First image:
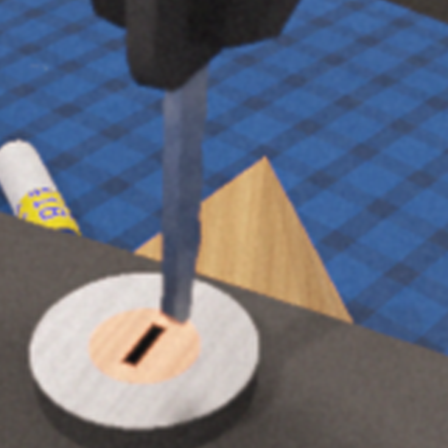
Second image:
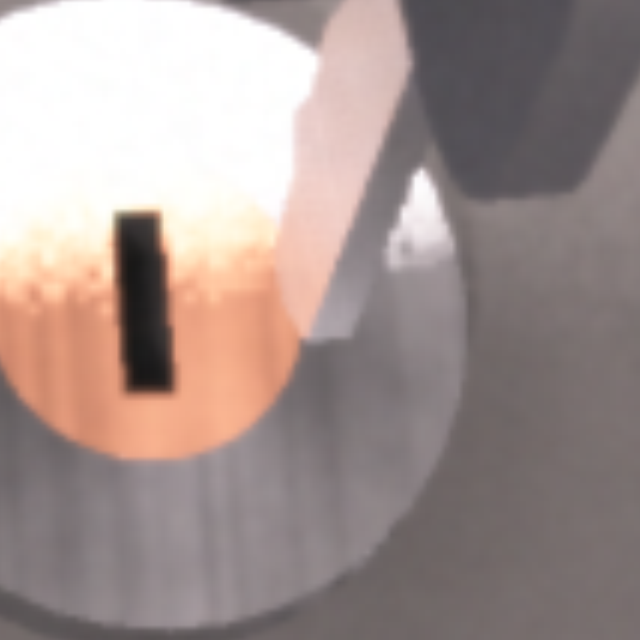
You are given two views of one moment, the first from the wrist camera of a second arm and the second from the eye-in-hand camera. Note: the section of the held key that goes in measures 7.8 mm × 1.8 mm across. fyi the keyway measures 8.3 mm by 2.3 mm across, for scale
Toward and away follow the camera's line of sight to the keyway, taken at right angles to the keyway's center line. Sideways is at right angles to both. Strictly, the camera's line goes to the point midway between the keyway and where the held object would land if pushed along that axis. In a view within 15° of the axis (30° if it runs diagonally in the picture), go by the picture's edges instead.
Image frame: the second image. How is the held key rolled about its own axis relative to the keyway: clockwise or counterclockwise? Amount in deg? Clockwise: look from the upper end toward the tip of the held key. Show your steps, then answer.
Across its tip, its midline runs from (277, 276) to (321, 272)
Matched to the keyway, that would run from (277, 275) to (321, 274)
So it's rolled about 5° counterclockwise
Final answer: Counterclockwise, 5°
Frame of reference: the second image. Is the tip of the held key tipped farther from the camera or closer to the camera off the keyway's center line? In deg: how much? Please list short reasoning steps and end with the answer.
Tip at (299, 274)
20 mm back along its center line: (372, 74)
If it were straight, that would be at (381, 118)
The difference has a component of 36.6 px farther from the camera
At about 25.6 px/mm, that's 36.6 / 25.6 = 1.4 mm
Its upper end leans asin(1.4 / 20) = 4° that way, so its tip points closer to the camera
Final answer: Closer, 4°
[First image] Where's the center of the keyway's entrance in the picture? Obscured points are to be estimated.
(144, 344)
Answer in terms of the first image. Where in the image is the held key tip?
(180, 319)
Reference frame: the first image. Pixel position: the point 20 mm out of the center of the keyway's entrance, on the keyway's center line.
(139, 211)
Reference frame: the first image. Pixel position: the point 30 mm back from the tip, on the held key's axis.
(188, 82)
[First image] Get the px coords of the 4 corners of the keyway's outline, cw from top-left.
(152, 322), (168, 327), (135, 368), (119, 362)
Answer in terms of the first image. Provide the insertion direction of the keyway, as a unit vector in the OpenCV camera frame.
[-0.03, 0.66, 0.75]
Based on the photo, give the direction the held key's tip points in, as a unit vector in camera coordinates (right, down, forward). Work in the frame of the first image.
[-0.06, 0.71, 0.70]
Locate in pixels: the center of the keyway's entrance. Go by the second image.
(142, 300)
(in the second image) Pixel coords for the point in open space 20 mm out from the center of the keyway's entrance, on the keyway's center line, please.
(200, 156)
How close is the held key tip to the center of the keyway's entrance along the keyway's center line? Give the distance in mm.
7.1 mm
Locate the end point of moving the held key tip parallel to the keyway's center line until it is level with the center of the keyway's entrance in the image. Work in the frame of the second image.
(274, 321)
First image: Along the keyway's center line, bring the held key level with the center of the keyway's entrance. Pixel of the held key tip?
(181, 364)
